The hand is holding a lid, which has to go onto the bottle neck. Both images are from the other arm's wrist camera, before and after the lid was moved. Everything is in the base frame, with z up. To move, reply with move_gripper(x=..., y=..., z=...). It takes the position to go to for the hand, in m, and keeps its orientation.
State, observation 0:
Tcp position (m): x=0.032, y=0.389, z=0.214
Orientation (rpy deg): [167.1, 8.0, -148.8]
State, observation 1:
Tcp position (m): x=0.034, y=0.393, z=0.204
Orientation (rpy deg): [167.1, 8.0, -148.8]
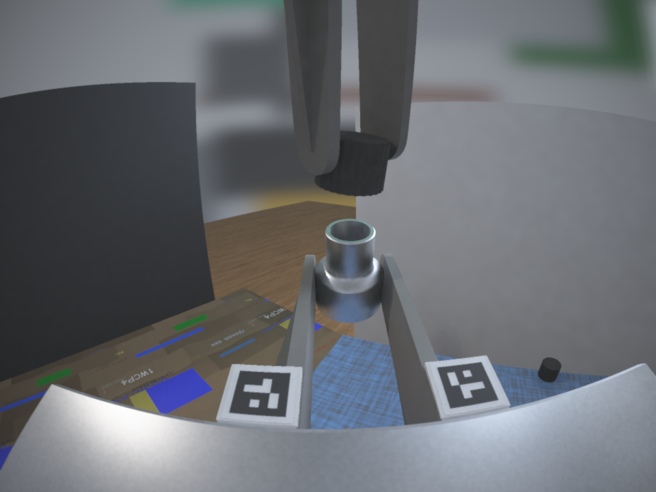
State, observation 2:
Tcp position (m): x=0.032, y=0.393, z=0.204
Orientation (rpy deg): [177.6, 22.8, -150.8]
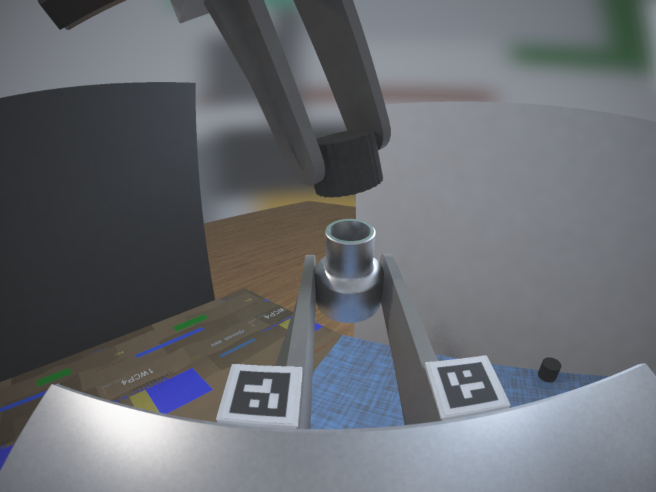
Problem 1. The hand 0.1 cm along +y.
move_gripper(x=0.032, y=0.394, z=0.204)
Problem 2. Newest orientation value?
[177.6, 22.8, -150.8]
